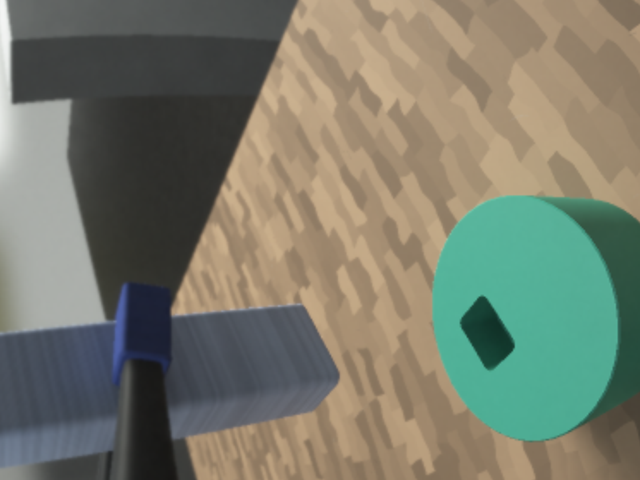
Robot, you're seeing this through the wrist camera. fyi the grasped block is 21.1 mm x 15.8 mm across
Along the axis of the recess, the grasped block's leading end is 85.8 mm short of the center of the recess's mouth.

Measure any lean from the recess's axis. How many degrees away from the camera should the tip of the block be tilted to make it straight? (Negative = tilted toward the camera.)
-5°
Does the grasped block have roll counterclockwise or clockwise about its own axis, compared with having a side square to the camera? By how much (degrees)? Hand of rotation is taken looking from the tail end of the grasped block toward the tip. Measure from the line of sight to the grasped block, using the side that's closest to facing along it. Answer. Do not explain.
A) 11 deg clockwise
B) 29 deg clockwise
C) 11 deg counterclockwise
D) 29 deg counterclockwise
D
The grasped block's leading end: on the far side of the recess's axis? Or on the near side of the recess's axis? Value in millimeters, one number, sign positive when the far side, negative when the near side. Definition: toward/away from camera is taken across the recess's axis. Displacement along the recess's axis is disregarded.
-20
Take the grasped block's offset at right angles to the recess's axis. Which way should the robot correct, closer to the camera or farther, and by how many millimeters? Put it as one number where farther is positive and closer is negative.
+20 mm
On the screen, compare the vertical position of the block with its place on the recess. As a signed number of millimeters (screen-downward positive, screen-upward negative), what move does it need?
+4 mm
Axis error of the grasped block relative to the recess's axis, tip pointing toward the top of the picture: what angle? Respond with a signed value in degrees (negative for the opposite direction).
-2
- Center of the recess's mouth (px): (486, 333)
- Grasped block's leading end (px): (308, 357)
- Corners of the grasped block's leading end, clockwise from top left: (303, 304), (342, 376), (312, 410), (279, 341)
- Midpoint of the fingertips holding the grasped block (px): (130, 344)
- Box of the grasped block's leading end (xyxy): [279, 304, 342, 410]
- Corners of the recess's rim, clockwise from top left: (482, 292), (517, 346), (488, 374), (457, 322)
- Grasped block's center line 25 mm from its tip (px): (209, 372)
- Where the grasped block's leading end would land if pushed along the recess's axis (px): (528, 311)
